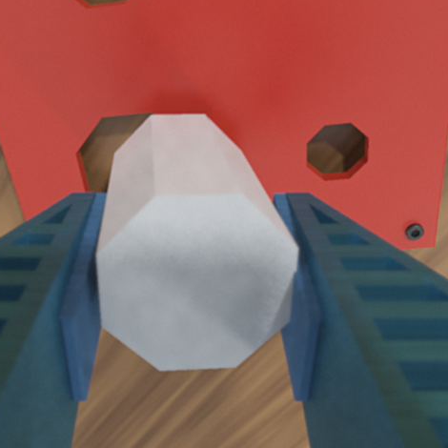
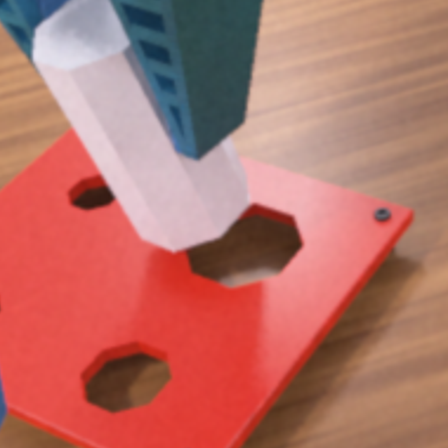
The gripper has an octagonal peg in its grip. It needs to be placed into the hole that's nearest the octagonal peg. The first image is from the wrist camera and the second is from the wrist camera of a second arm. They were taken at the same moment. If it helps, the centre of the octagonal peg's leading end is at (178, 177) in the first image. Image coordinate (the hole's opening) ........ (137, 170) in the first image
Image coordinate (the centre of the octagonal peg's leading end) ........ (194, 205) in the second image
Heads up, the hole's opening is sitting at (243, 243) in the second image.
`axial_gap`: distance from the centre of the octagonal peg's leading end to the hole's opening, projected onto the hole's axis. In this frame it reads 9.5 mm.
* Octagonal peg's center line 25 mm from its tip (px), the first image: (186, 219)
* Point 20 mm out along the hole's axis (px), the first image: (124, 212)
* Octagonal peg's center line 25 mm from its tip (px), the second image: (150, 122)
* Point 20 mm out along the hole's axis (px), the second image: (229, 177)
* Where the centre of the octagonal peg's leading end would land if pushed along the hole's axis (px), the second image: (202, 235)
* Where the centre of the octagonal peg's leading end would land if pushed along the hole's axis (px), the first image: (181, 159)
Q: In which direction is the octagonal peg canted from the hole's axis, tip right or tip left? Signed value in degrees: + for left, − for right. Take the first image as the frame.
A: 5
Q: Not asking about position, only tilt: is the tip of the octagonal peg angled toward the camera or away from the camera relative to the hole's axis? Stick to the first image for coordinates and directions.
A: Away
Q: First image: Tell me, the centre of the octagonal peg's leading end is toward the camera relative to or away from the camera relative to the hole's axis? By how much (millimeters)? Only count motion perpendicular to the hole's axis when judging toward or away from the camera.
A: Toward, 6 mm
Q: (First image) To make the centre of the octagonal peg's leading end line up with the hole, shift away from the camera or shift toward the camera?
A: Away
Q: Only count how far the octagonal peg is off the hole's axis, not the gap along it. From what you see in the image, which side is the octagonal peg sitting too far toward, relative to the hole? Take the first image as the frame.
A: The right
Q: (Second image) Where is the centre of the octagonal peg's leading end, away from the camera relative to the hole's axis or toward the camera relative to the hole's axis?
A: Away
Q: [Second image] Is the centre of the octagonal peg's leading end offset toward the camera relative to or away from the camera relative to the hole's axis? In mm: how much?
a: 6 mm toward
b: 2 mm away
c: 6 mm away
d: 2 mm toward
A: c
